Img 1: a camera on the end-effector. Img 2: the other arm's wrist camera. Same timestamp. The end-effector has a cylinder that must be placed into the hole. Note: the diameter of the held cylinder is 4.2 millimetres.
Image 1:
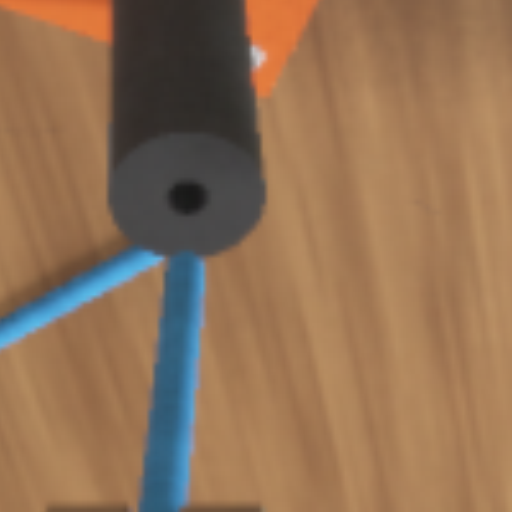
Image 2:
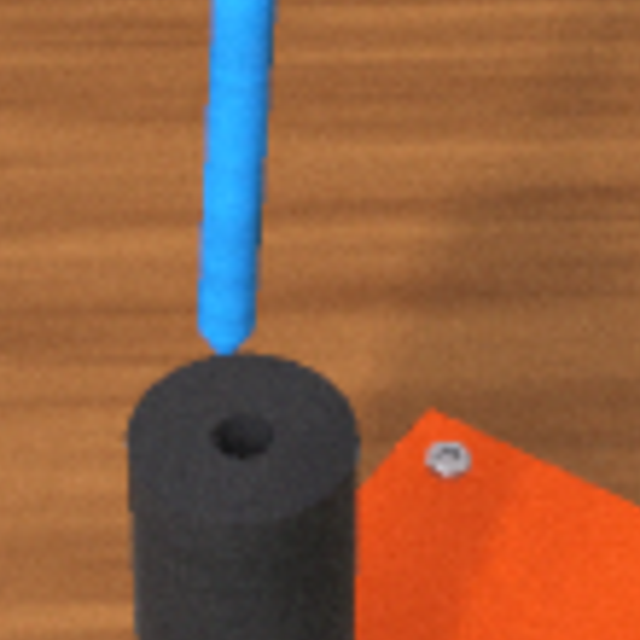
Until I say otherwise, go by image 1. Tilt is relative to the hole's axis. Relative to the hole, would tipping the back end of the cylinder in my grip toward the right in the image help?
Yes

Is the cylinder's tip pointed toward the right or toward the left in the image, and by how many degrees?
Toward the right, 5°

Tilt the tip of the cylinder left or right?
Left

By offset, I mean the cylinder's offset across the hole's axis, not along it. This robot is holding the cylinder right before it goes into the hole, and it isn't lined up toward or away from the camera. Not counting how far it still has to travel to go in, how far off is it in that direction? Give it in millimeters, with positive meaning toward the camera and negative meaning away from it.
-1.3 mm

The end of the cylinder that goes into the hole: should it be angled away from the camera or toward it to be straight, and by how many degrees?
Toward the camera, 2°

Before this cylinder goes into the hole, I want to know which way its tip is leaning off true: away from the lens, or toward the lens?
Away from the lens

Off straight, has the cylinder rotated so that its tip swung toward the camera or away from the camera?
Away from the camera
